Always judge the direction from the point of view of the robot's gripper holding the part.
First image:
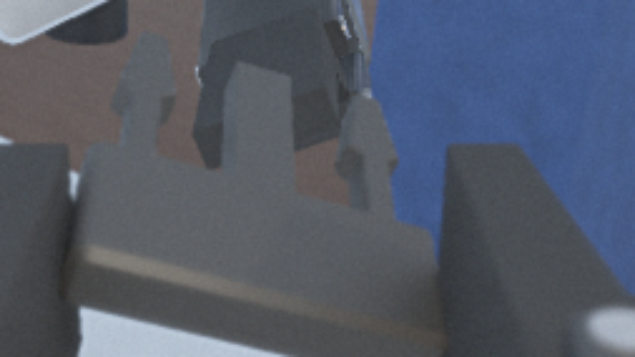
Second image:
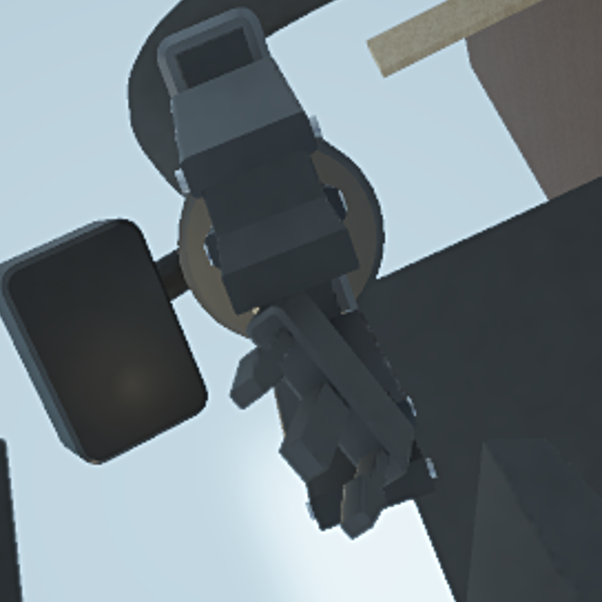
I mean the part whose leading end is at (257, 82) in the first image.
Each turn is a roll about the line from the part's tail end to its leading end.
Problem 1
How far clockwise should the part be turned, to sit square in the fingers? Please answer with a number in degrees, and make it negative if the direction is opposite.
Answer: -19.4
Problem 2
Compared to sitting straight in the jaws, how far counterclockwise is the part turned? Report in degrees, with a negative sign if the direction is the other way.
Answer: -19.4
